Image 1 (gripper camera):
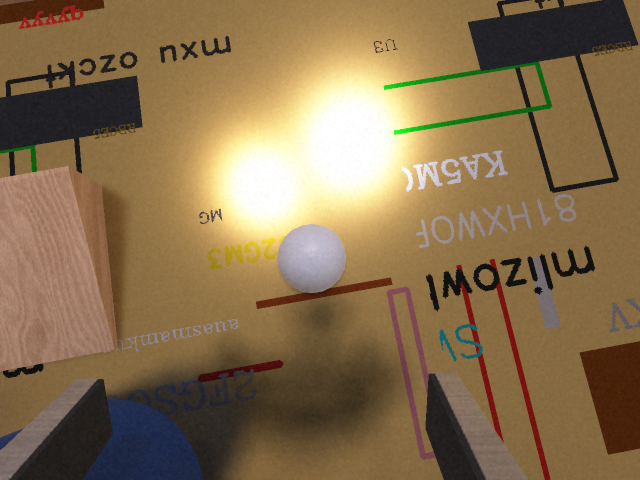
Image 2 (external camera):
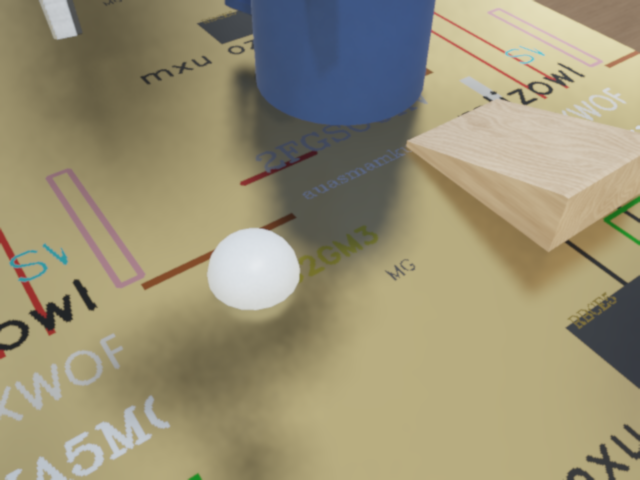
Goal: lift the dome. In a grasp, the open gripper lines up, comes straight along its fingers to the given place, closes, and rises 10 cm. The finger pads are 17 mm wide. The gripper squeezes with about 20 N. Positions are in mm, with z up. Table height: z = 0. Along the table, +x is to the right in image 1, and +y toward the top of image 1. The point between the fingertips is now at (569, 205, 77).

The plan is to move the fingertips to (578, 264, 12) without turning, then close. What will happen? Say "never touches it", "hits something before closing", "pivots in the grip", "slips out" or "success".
slips out

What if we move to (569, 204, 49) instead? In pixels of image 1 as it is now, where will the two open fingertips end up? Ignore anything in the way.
(152, 388) and (405, 384)

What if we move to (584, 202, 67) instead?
(176, 407) and (469, 402)

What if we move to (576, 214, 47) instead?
(174, 357) and (421, 353)

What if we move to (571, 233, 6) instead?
(199, 304) and (388, 301)
